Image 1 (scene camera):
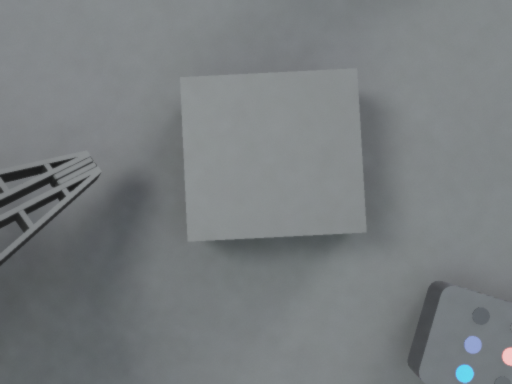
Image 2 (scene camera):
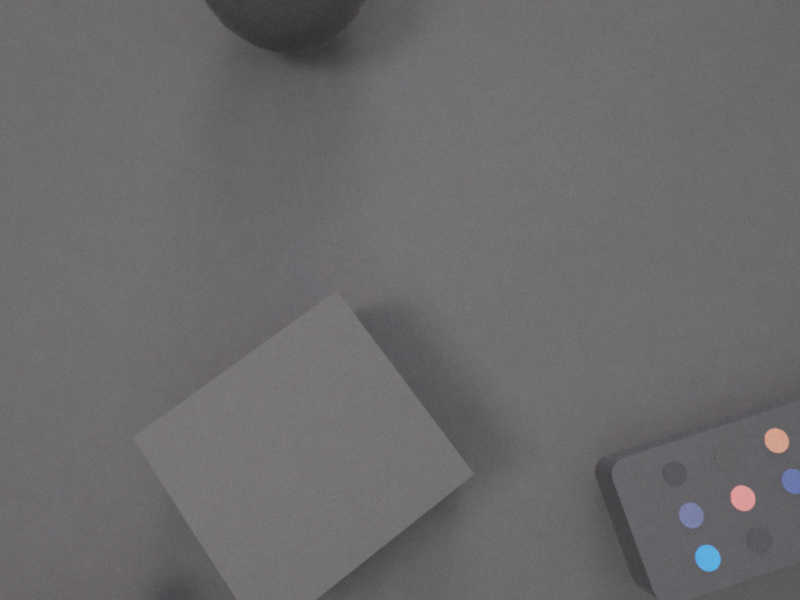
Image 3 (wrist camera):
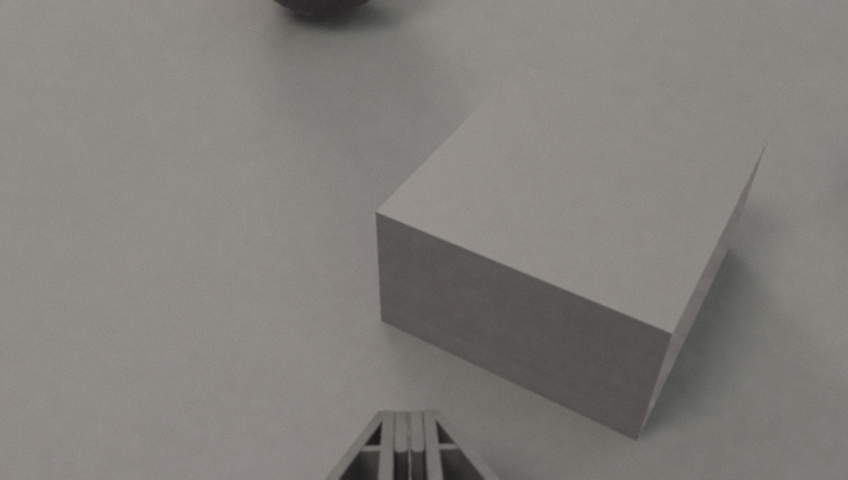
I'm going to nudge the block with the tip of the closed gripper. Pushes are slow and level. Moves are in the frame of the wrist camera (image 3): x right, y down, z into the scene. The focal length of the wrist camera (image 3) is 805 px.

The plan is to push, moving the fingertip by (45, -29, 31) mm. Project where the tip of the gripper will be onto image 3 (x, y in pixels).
(632, 258)

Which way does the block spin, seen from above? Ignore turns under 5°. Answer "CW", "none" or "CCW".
CCW

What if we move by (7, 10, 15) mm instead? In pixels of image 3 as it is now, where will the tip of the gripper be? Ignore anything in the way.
(447, 470)
